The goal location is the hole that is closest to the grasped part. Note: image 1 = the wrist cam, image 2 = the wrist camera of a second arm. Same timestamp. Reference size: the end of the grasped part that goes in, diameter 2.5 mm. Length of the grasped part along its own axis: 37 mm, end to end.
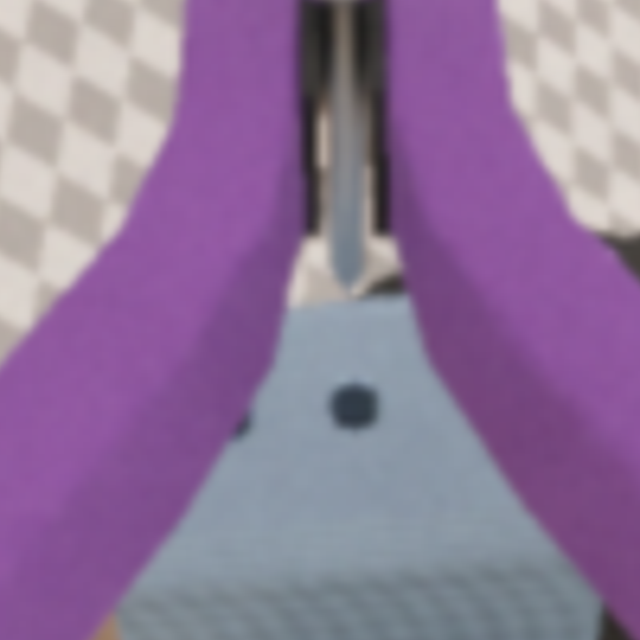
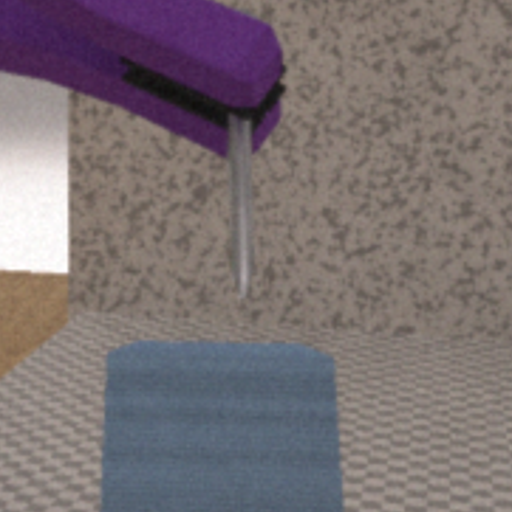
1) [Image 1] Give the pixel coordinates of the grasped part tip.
[348, 291]
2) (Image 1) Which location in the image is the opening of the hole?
[354, 404]
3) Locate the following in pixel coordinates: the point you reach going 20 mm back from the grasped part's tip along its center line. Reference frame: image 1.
[344, 120]
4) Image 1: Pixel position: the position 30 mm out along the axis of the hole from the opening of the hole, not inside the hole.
[348, 164]
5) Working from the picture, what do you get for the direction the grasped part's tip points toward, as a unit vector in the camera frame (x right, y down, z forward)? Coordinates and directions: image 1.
[0.00, 0.55, 0.84]
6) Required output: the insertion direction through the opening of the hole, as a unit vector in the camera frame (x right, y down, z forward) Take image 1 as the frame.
[0.00, 0.55, 0.84]
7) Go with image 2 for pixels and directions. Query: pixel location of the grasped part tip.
[242, 300]
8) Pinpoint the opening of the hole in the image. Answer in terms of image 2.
[222, 402]
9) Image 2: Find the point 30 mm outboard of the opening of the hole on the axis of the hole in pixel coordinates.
[219, 148]
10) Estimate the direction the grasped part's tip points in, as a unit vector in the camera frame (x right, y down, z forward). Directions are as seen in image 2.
[-0.07, 0.85, -0.53]
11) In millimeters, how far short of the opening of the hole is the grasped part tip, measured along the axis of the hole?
11.2 mm
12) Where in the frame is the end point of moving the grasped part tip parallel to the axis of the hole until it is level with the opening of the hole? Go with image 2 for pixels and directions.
[244, 403]
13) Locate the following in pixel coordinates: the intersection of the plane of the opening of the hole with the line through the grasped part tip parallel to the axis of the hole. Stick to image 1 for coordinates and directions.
[350, 373]
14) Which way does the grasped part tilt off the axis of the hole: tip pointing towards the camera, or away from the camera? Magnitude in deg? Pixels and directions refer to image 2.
0.0°
